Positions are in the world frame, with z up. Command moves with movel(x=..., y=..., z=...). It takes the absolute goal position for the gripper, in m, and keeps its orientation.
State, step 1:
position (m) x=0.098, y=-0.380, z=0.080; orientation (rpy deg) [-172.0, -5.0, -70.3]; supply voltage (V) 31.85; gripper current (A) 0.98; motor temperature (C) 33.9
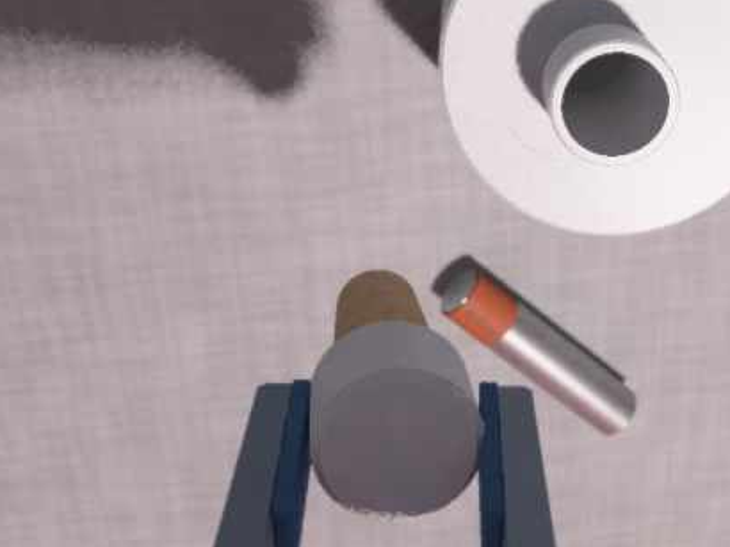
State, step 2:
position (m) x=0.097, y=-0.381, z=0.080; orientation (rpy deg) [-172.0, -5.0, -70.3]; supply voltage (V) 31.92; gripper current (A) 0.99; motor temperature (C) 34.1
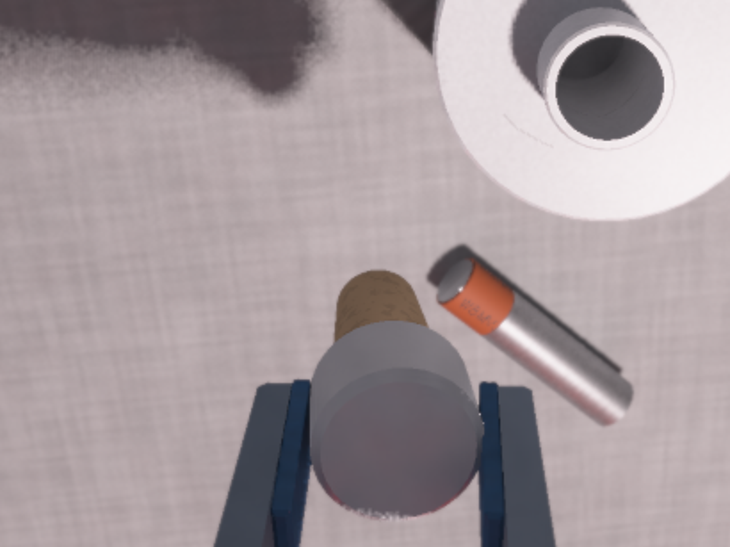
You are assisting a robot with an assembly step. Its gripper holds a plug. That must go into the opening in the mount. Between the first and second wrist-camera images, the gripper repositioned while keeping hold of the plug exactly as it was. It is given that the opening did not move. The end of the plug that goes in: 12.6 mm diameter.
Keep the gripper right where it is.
movel(x=0.097, y=-0.381, z=0.080)
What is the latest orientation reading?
[-172.0, -5.0, -70.3]
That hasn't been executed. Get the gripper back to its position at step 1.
movel(x=0.098, y=-0.380, z=0.080)
